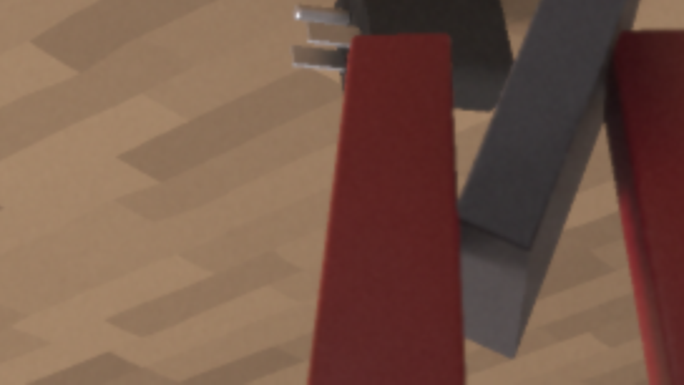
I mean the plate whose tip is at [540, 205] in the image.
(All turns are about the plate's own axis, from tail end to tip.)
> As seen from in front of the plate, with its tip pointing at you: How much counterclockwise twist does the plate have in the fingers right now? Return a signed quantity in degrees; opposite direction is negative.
24

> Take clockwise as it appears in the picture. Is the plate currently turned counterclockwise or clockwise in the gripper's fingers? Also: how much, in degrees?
clockwise, 24°

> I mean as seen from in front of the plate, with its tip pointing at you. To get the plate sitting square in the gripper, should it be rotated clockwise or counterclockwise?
clockwise
